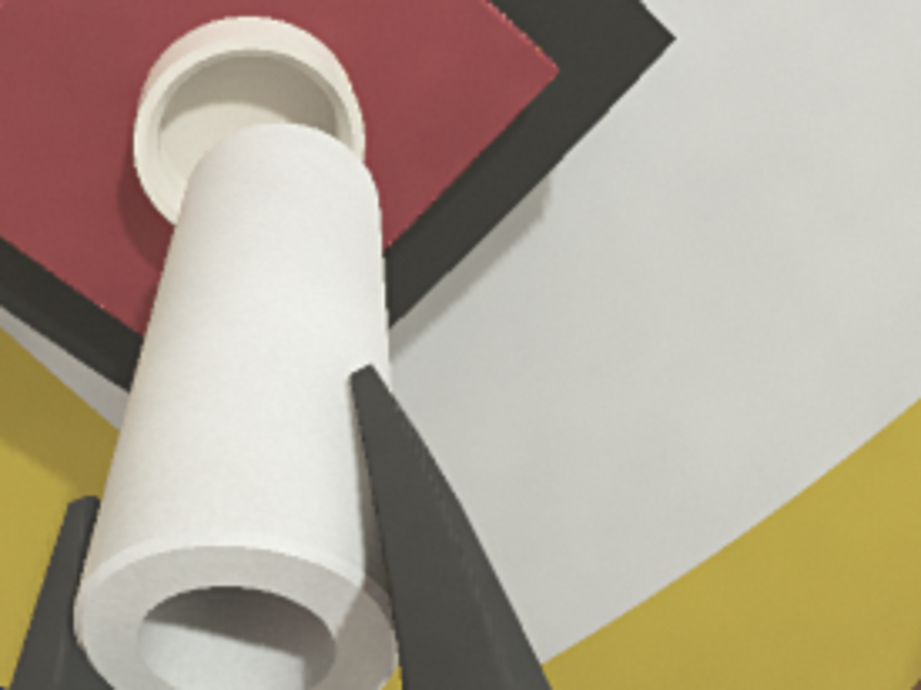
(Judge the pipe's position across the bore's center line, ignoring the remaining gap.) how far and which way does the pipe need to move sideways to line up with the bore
3.9 mm left
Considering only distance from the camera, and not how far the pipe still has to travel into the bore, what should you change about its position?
Move it closer to the camera
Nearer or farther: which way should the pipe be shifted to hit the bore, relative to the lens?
Nearer
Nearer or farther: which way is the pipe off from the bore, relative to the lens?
Farther
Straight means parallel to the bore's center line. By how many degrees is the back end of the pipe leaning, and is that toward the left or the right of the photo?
7°, toward the left.
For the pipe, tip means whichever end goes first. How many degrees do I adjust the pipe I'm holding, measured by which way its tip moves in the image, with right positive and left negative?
-7°
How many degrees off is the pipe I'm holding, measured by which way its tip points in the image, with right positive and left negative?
7°
